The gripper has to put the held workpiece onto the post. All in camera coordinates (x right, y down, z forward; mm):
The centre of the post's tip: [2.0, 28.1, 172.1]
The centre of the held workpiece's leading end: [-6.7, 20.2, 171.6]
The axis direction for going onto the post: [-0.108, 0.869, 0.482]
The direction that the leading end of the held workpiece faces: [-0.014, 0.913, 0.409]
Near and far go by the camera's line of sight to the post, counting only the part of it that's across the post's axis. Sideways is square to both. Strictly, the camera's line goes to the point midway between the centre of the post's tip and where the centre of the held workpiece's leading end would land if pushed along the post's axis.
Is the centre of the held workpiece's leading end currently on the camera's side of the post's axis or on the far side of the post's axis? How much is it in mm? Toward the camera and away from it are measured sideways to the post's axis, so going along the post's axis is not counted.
2.7 mm to the far side
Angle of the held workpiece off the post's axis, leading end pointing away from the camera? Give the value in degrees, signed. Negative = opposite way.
-5
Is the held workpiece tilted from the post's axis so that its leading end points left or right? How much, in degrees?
6° right
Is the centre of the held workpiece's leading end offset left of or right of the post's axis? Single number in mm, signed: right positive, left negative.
-9.6
